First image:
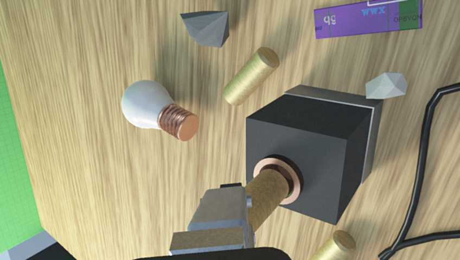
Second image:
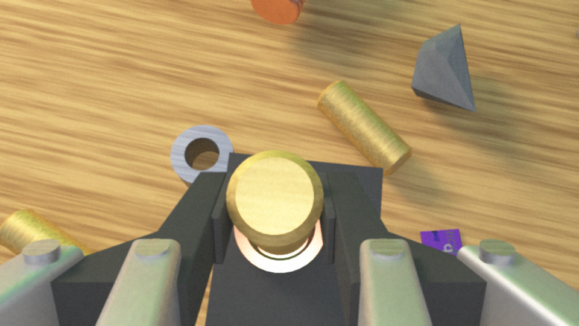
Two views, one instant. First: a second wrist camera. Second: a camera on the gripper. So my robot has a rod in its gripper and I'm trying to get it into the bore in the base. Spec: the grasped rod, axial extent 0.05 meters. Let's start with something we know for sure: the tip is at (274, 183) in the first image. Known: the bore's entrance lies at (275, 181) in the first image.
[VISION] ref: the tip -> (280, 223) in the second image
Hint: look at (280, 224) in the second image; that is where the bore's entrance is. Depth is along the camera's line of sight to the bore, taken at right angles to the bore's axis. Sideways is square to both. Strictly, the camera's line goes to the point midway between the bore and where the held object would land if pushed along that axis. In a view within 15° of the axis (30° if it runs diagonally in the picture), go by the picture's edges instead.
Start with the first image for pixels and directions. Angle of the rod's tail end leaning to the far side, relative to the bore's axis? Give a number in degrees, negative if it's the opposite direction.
0
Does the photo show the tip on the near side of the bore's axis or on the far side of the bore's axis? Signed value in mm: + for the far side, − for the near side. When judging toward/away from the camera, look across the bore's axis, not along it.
0
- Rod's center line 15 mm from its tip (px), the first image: (260, 197)
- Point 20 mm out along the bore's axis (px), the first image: (257, 200)
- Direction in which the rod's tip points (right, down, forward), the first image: [0.55, -0.36, 0.75]
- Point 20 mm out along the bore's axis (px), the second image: (279, 216)
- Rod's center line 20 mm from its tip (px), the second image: (278, 215)
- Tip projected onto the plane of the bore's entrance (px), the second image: (280, 224)
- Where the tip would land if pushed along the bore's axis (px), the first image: (275, 181)
